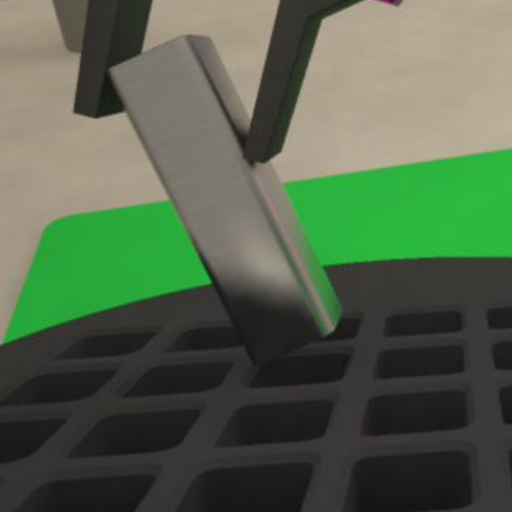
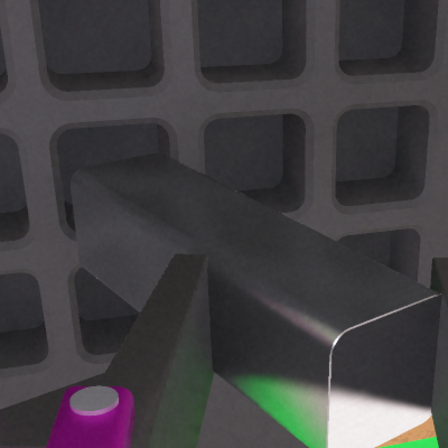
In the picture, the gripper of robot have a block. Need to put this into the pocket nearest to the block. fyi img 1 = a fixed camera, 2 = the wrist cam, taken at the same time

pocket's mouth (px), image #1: (300, 365)
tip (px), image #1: (300, 337)
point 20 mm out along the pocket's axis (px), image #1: (292, 285)
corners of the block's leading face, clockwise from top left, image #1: (270, 340), (344, 307), (333, 333), (251, 369)
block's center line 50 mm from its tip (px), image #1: (208, 151)
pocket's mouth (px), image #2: (118, 181)
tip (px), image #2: (125, 211)
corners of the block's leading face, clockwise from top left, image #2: (68, 169), (169, 150), (174, 247), (80, 273)
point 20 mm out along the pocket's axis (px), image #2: (131, 215)
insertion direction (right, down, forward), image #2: [-0.31, -0.43, 0.85]
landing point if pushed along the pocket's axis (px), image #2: (121, 201)
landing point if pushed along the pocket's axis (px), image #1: (302, 359)

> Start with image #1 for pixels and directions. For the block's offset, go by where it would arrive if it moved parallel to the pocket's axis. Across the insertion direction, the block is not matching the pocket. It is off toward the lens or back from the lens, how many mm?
Back from the lens, 4.3 mm.

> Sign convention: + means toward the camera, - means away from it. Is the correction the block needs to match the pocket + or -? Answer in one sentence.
The correction is +.

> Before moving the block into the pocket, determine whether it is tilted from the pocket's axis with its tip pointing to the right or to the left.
right

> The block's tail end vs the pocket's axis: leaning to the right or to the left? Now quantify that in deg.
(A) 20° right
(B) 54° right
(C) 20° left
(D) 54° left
C

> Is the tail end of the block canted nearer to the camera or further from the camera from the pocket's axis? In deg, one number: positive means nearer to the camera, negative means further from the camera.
-6

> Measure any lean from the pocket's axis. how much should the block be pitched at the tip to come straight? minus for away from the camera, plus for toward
-6°

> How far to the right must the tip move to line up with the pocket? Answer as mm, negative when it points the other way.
-0.6

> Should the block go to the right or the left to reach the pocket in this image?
The left

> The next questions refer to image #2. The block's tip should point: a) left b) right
b

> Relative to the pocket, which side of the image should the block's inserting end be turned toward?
Right

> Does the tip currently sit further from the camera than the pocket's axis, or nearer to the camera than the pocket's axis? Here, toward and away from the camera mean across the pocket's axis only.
further

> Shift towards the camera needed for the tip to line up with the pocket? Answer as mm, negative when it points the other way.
4.3
